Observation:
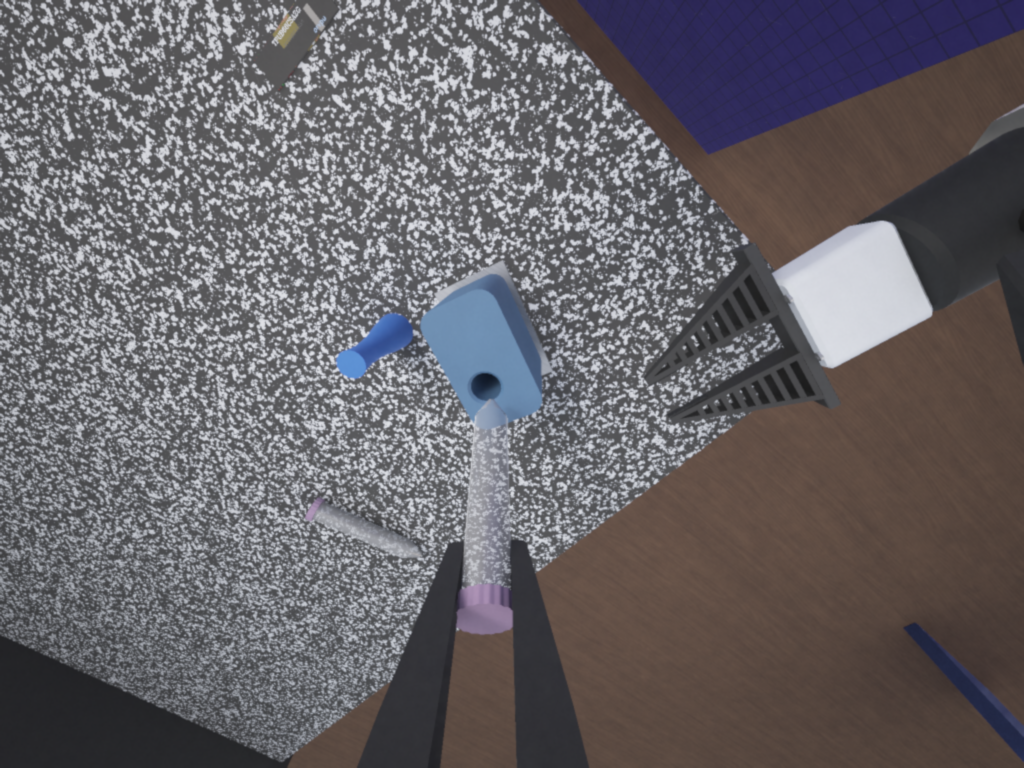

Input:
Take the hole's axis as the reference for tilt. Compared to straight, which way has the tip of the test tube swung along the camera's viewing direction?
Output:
Toward the camera
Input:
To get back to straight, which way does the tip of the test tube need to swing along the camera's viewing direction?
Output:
Away from the camera
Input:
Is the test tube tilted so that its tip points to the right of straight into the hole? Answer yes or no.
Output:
no
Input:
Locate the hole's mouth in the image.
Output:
(485, 388)
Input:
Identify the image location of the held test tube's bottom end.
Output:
(491, 401)
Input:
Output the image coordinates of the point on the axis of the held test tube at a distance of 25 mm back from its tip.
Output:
(490, 431)
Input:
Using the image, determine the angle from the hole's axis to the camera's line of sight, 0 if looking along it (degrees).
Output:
25
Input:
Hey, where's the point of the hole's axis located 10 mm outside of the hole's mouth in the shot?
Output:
(483, 395)
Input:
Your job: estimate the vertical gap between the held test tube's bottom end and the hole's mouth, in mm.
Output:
15
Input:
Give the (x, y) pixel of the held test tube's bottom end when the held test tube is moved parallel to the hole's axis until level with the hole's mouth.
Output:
(494, 390)
